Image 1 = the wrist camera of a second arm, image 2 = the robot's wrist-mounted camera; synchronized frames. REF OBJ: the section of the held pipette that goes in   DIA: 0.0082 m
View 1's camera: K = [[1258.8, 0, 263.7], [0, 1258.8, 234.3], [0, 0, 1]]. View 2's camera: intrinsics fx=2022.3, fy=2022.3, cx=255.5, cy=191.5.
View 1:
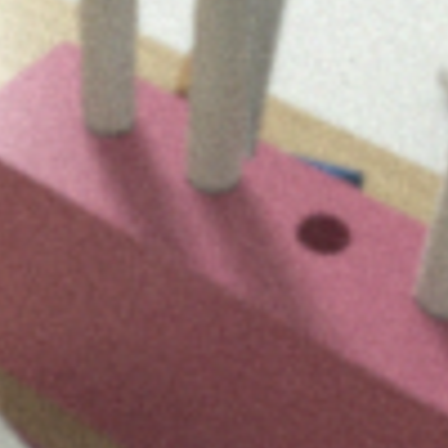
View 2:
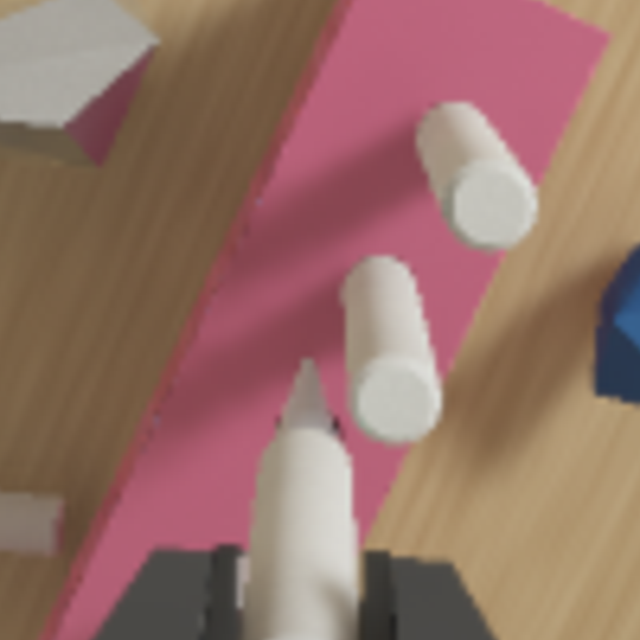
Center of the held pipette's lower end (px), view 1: [249, 156]
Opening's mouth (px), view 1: [323, 234]
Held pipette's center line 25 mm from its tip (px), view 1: [263, 24]
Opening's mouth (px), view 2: [308, 438]
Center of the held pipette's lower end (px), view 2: [308, 364]
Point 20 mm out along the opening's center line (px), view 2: [306, 482]
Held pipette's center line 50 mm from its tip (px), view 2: [304, 480]
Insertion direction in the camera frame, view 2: [0.03, -0.14, 0.99]
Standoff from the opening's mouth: 13.7 mm
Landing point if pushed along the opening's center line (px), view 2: [309, 340]
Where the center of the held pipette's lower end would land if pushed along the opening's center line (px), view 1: [243, 219]

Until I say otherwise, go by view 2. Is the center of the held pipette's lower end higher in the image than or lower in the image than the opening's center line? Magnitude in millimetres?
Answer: Higher, 13.1 mm

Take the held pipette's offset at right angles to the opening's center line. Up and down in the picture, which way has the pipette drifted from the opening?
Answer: Up
